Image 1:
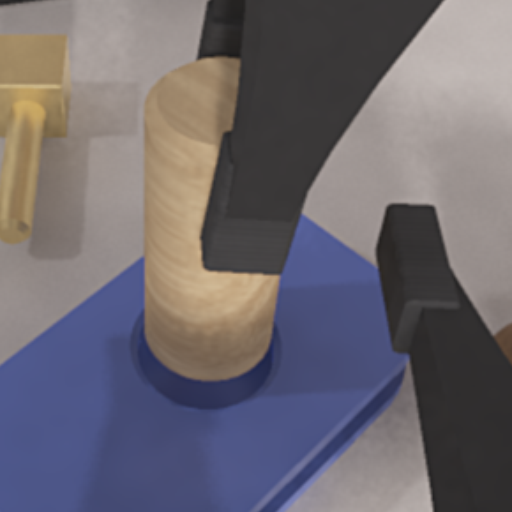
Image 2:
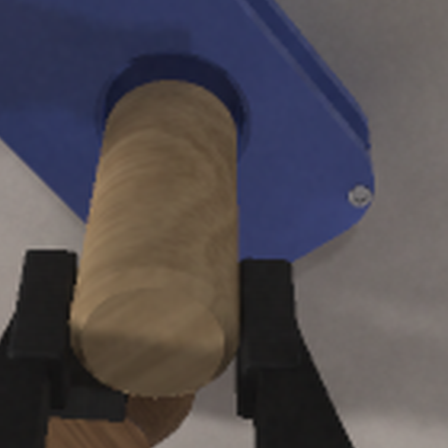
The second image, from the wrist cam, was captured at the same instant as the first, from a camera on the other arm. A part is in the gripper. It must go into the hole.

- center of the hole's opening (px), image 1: (205, 344)
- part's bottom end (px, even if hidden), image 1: (207, 333)
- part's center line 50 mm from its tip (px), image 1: (221, 143)
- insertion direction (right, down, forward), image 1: [0.00, 0.65, 0.76]
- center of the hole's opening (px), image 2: (172, 123)
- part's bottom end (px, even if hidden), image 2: (170, 134)
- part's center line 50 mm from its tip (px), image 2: (156, 304)
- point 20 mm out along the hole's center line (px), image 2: (161, 179)
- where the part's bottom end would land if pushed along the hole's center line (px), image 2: (172, 123)
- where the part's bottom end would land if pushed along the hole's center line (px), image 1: (206, 344)
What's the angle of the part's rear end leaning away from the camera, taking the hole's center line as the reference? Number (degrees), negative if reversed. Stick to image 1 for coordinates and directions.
+3
